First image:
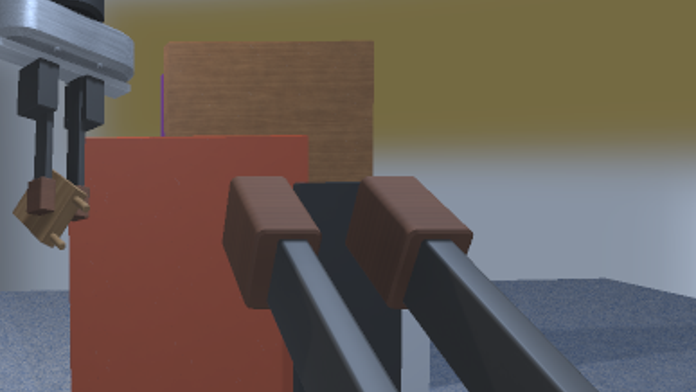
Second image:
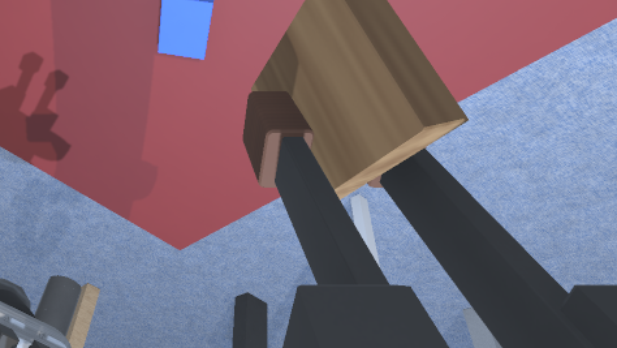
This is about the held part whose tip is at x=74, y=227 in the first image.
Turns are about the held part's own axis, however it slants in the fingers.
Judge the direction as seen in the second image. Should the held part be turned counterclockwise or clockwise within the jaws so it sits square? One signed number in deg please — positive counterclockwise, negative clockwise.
-15

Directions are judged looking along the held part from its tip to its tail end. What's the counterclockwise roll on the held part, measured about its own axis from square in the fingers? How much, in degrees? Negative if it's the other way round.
-15

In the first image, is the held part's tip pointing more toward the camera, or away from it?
Toward
